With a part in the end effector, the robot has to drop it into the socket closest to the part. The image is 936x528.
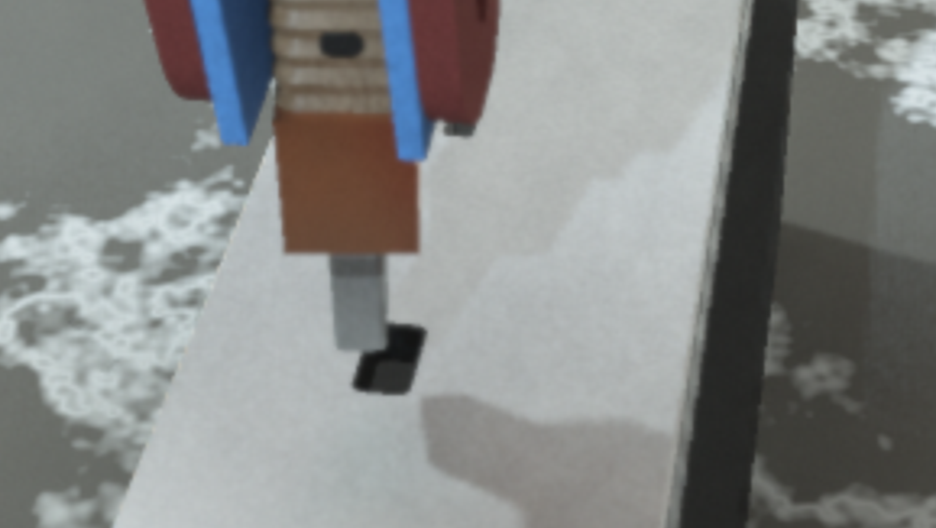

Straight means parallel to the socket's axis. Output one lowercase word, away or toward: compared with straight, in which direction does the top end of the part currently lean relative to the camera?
away
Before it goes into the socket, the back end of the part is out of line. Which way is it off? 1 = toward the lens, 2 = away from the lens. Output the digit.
2
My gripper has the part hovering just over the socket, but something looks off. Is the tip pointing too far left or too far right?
Too far left.
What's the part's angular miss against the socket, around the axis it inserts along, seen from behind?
11 degrees counterclockwise
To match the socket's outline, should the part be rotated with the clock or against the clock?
with
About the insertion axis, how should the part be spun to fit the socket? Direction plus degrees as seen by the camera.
CW 11°
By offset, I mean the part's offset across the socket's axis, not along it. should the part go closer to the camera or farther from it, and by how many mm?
farther from the camera, 3.5 mm
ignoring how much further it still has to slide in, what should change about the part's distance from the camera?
make it farther
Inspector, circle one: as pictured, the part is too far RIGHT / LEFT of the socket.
Left
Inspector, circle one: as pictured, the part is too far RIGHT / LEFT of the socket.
Left
